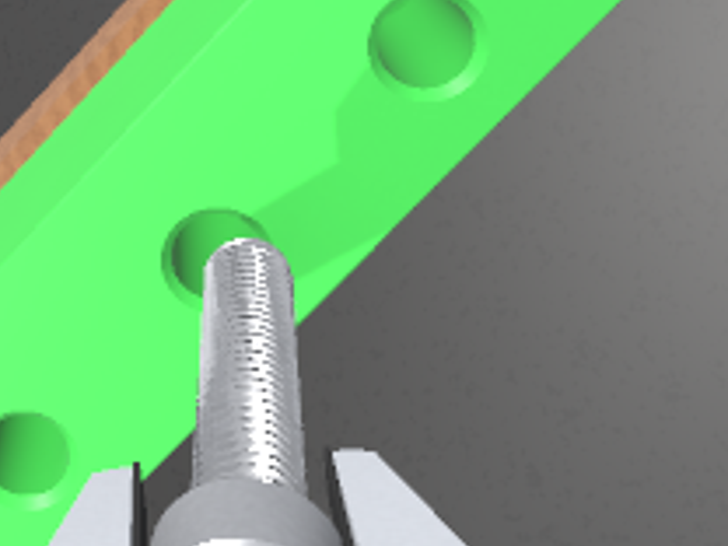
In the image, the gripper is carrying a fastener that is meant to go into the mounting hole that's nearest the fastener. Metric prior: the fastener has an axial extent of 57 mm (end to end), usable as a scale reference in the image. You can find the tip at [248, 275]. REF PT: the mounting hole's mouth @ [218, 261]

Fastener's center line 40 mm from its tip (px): [248, 496]
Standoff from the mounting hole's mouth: 3.5 mm
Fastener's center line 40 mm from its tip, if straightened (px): [285, 479]
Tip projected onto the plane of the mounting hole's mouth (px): [246, 262]

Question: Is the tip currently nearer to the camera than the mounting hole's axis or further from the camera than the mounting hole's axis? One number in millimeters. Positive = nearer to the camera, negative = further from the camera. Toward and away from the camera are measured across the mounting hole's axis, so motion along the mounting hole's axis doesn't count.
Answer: -0.6

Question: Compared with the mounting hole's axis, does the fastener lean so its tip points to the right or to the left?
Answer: Right

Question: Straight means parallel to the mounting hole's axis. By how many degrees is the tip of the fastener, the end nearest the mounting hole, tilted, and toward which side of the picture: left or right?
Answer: 5° to the right

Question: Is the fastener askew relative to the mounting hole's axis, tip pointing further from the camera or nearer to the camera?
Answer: Nearer

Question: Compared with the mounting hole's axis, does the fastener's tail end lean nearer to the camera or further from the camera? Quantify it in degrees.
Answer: Further, 2 degrees
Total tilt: 5 degrees
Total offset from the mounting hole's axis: 3.3 mm
